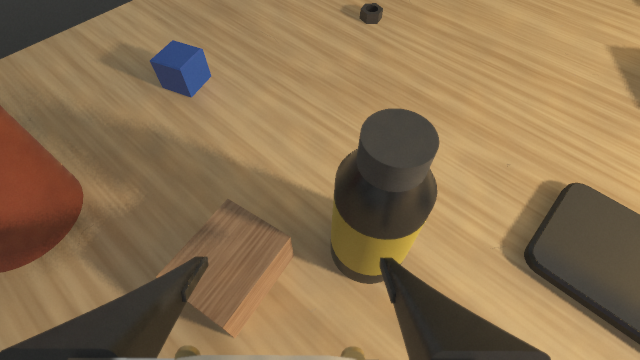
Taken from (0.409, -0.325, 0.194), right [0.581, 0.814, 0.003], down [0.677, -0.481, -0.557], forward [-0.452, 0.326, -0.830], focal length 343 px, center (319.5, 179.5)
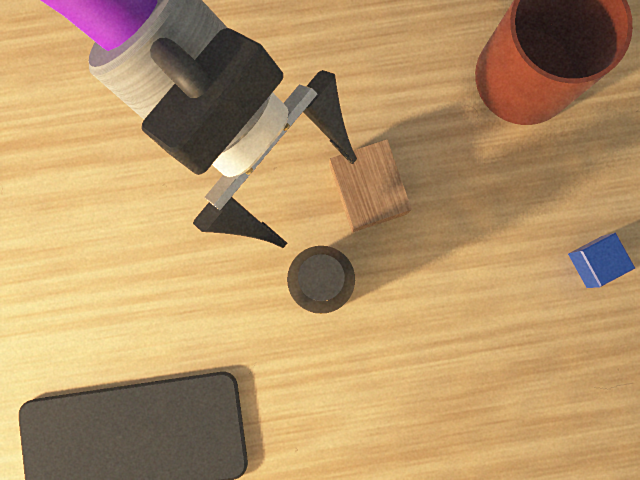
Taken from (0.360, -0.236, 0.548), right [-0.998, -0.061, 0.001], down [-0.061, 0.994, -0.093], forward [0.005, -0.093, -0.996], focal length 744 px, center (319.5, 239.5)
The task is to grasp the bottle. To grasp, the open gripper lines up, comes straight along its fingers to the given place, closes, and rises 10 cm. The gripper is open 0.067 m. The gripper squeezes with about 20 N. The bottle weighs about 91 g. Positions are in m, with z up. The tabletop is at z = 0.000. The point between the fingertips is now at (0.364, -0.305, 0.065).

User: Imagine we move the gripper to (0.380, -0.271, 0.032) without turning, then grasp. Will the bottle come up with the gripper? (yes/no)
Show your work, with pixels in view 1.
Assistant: Open fingertips: (305, 270) and (445, 271)
Their height above the table: 0.032 m
Way in: clear.
Between the pads: nothing. They close 0.003 m short of it.
Answer: no

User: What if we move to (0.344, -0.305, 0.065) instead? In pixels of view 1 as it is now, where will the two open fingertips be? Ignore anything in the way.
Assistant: (187, 223) and (348, 224)
